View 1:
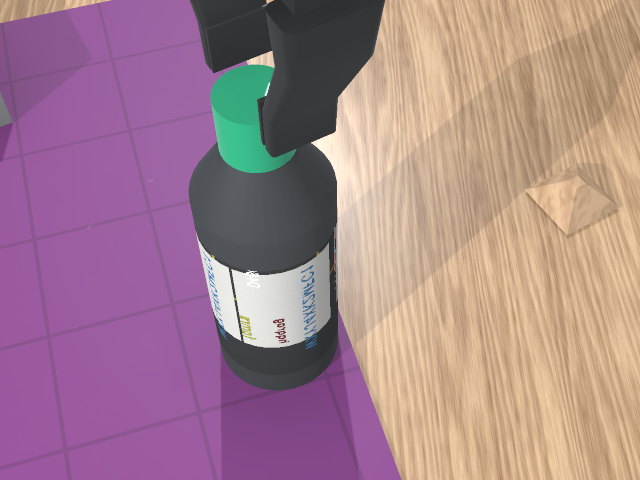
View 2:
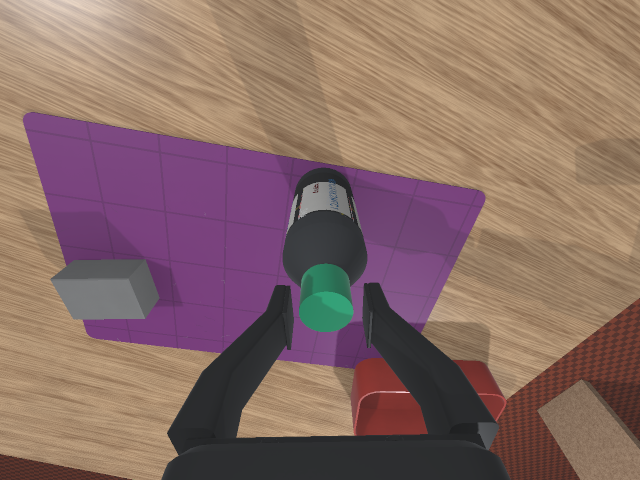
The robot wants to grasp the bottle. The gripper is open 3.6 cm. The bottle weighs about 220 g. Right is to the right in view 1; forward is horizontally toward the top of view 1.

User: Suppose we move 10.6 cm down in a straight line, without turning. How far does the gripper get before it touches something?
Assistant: About 3.0 cm
